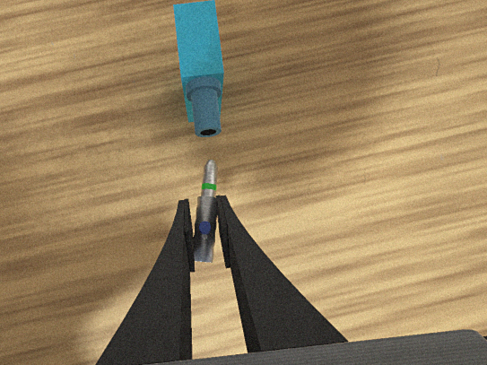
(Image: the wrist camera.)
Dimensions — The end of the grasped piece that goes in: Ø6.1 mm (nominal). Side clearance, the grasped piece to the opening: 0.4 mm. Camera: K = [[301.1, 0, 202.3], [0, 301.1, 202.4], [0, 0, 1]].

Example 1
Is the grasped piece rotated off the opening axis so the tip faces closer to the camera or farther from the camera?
farther
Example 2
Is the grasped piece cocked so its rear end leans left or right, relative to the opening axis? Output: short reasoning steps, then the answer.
Tip at (211, 160)
30 mm back along its center line: (204, 233)
If it were straight, that would be at (219, 233)
The difference has a component of 14.9 px left
At about 2.53 px/mm, that's 14.9 / 2.53 = 5.9 mm
Its rear end leans asin(5.9 / 30) = 11° that way, so its tip points right
=> left
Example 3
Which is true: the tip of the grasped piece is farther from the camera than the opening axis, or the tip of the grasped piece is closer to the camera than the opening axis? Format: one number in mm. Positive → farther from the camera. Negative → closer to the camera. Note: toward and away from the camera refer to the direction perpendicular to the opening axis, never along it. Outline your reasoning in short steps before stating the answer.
Tip at (211, 160), opening at (208, 132)
Gap along the axis ≈ 12.8 mm
Pushed straight in, it lands at (208, 131)
Its miss has a component of 1.2 px closer to the camera
Scale that way ≈ 0.88 px/mm
Offset = 1.2 / 0.88 = 1.4 mm
=> -1.4
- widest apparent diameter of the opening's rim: 16 px
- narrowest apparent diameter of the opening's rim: 6 px
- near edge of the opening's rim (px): (207, 129)
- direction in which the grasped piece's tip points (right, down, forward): [0.09, -0.98, 0.20]
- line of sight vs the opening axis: 69°
